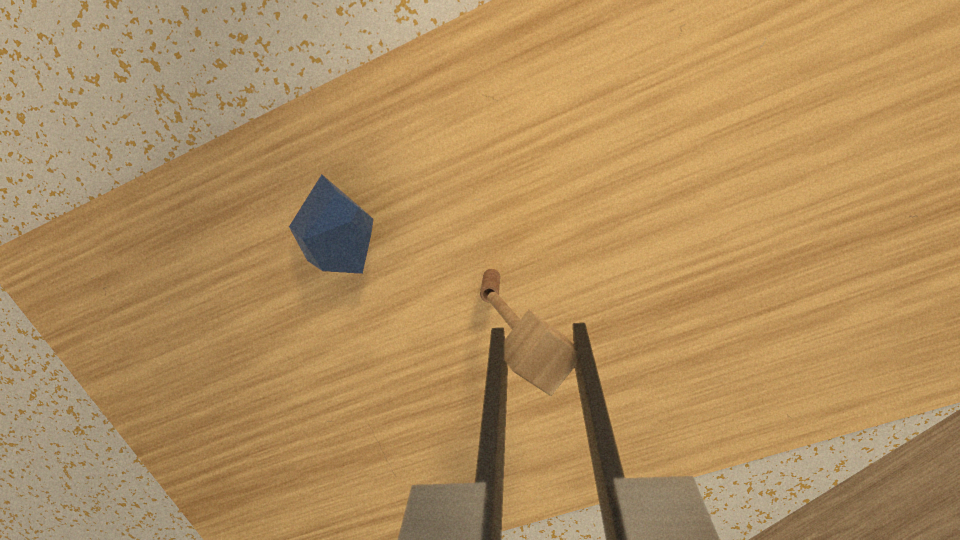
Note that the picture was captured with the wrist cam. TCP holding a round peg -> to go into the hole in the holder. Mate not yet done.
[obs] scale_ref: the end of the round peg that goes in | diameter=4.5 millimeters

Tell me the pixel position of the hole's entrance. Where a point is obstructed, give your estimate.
(489, 294)

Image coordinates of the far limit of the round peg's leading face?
(492, 302)

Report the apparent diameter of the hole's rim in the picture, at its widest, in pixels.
13

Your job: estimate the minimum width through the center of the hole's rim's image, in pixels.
12

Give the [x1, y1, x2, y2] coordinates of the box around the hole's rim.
[483, 288, 495, 300]

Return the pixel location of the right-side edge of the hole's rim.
(495, 295)

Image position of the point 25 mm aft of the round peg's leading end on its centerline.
(513, 321)

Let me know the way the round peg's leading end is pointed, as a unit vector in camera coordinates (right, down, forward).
[-0.27, -0.28, 0.92]

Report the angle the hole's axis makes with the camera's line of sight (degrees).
24

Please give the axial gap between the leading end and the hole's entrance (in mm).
11.5

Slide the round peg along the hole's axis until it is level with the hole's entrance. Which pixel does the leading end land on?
(494, 286)

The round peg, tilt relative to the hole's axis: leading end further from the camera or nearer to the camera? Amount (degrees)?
6° further

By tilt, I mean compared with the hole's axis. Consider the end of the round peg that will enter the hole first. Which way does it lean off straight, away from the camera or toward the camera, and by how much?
Away from the camera, 6°

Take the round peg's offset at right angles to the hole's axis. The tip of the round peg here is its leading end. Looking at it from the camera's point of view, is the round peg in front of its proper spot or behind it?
front

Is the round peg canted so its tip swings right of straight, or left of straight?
Left

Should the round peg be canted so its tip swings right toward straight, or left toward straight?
Right

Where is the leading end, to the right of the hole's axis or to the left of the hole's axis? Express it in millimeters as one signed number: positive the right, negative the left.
1.6
